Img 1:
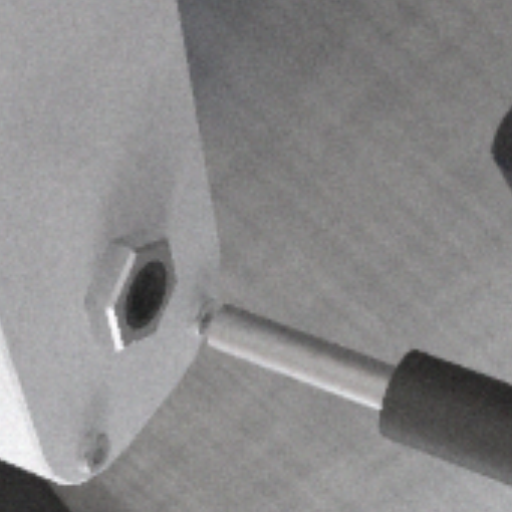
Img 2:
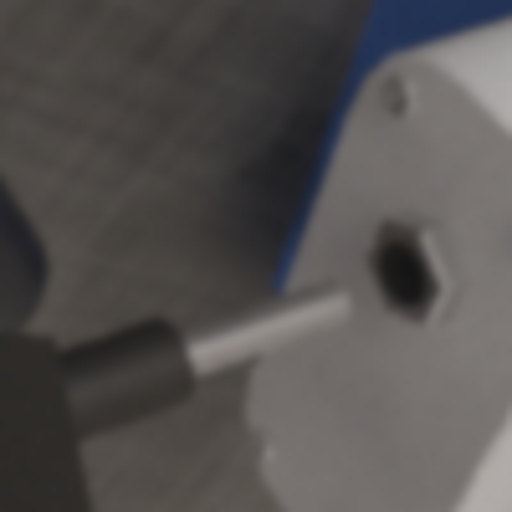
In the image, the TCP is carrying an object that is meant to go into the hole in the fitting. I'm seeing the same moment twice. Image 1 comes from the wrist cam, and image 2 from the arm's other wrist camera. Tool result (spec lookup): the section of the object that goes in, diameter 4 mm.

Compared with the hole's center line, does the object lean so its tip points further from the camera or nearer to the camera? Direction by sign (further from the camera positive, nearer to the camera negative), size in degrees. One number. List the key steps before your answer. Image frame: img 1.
If it were straight, the object would be seen about 64° from end-on
It's seen about 65° from end-on
Its rear end leans 65 - 64 = 1° further from the camera, so its tip points nearer to the camera
Answer: -1

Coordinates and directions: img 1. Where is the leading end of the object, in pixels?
[214, 323]

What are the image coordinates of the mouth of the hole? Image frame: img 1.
[146, 295]

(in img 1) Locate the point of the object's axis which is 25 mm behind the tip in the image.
[477, 422]

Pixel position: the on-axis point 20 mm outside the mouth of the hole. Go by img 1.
[347, 371]

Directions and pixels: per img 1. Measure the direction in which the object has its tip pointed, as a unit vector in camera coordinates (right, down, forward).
[-0.90, -0.33, 0.27]

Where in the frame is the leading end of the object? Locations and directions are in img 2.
[340, 299]

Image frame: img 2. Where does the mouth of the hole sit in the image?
[403, 274]

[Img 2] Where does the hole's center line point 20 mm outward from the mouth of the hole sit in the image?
[217, 342]

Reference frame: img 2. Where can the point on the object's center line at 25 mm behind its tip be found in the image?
[98, 386]

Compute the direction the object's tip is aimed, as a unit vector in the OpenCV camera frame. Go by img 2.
[0.90, -0.30, 0.31]

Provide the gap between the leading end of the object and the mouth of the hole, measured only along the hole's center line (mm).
7.1 mm

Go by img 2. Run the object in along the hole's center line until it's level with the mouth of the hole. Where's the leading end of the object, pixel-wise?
[404, 276]

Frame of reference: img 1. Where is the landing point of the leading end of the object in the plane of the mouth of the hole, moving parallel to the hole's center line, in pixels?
[144, 297]
